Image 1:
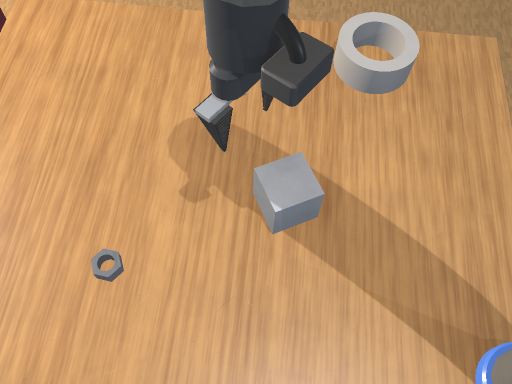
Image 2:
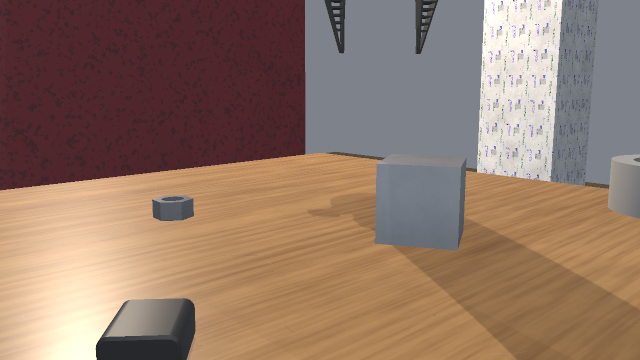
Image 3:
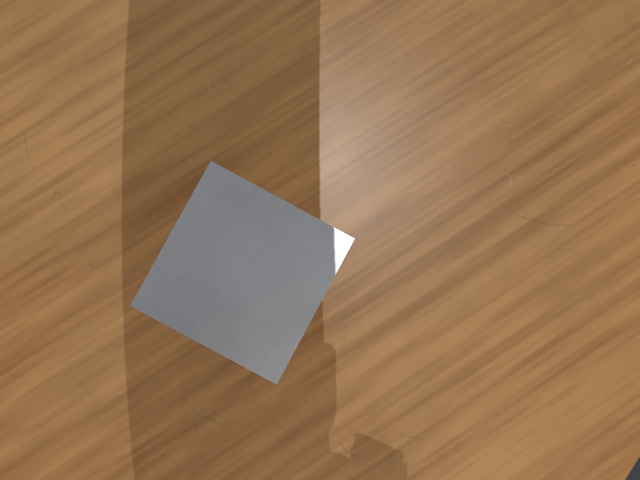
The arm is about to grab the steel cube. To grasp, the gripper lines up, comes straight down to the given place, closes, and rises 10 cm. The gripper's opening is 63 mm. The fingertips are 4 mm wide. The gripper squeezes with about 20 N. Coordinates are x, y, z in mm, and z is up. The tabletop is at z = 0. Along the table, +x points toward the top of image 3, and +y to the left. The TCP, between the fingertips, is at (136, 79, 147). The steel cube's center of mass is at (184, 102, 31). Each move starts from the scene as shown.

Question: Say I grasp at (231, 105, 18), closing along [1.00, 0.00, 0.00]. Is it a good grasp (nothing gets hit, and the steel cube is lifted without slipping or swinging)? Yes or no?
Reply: No

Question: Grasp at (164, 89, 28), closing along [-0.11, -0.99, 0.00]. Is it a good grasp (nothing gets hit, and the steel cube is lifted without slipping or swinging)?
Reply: No

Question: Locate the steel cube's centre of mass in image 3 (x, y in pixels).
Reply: (251, 270)

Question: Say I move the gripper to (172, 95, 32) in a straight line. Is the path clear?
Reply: No
